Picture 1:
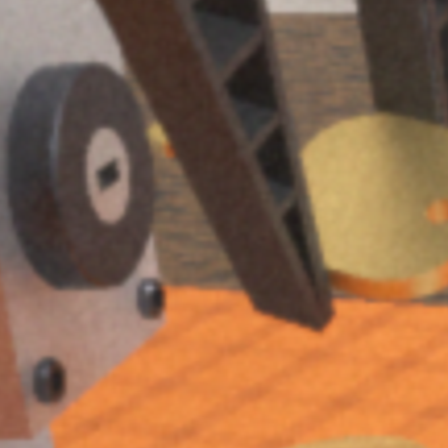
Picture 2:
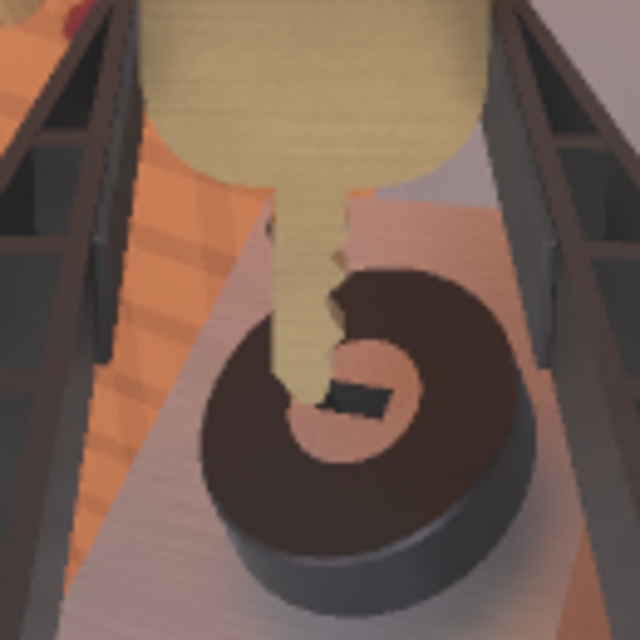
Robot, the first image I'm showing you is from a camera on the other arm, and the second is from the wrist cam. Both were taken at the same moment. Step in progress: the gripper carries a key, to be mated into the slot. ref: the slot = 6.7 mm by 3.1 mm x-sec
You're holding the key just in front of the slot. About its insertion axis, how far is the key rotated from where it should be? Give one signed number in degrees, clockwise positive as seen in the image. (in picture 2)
-26°
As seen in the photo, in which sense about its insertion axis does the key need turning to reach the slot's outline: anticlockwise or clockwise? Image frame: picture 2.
clockwise
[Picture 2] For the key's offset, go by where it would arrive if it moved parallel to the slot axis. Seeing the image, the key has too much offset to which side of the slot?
The left
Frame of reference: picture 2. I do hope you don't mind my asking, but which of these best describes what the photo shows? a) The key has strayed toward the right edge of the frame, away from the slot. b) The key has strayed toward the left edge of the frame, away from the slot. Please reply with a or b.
b
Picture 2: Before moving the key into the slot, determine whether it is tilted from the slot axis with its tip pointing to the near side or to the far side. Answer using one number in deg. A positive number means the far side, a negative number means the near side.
-1
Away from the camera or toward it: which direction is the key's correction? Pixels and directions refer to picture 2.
Away from the camera.
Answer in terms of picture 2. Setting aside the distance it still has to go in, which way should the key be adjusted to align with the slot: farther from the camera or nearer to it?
Farther
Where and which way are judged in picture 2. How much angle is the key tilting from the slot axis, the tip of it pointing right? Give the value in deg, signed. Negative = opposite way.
-20
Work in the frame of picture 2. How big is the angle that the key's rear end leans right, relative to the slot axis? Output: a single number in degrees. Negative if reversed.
+20
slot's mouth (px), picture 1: [108, 175]
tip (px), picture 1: [152, 134]
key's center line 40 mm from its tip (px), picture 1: [426, 216]
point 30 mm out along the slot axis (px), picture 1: [330, 164]
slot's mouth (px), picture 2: [354, 399]
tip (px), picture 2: [310, 392]
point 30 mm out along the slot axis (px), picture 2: [242, 138]
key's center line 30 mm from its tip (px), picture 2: [313, 72]
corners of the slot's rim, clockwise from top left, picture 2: [327, 379], [394, 389], [382, 420], [314, 409]
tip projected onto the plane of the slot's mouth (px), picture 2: [336, 452]
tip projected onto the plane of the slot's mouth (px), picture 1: [100, 137]
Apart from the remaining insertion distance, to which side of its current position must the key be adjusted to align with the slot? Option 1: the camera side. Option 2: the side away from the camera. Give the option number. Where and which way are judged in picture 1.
2
